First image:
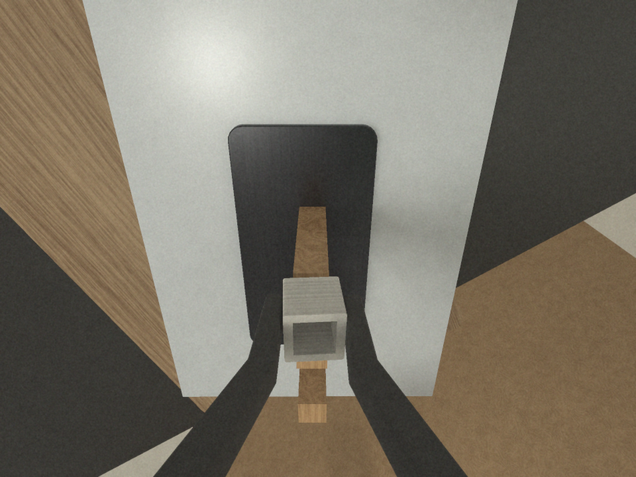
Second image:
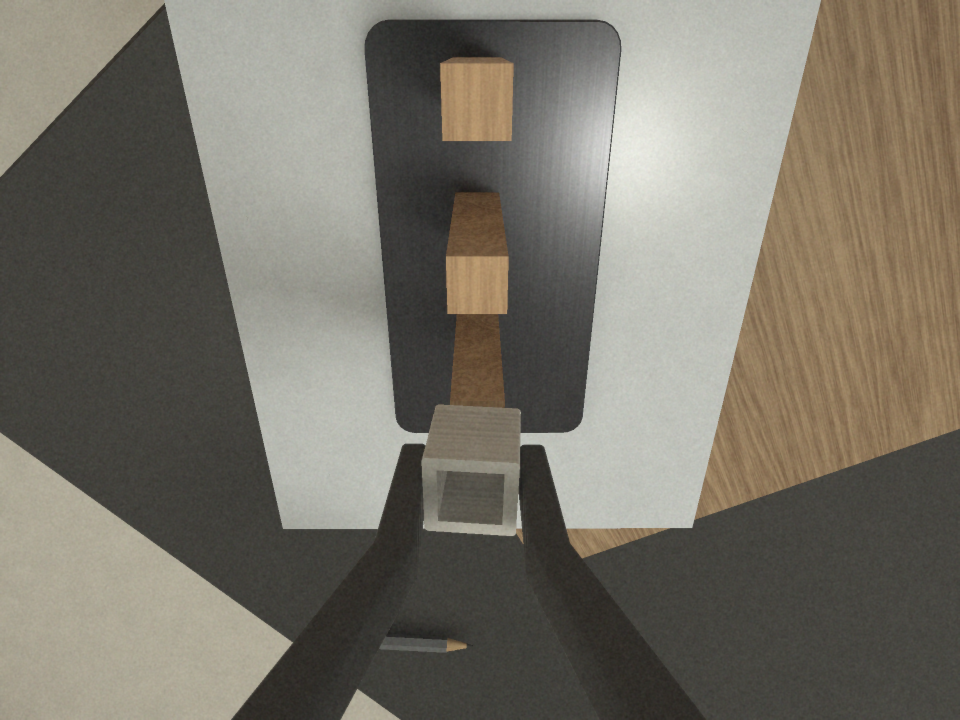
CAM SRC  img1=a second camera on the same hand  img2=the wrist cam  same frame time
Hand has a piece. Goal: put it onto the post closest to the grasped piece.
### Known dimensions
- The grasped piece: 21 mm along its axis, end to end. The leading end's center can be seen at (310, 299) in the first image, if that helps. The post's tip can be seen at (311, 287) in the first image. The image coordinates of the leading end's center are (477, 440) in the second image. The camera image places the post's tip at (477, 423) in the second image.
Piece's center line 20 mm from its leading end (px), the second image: (470, 493)
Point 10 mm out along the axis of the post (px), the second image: (477, 446)
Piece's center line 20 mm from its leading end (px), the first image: (314, 335)
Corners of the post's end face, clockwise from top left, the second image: (450, 401), (504, 401), (503, 445), (451, 445)
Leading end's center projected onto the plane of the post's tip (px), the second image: (477, 423)
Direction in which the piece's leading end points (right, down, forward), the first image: [-0.08, -0.49, 0.87]
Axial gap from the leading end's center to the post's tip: 0.007 m
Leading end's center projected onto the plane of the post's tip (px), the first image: (311, 287)
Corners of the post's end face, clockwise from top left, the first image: (292, 273), (328, 273), (328, 301), (294, 301)

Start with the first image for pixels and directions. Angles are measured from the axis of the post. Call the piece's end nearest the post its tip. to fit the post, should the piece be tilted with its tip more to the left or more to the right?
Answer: right

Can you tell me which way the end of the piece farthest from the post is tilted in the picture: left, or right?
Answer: Right
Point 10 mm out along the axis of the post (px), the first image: (310, 303)
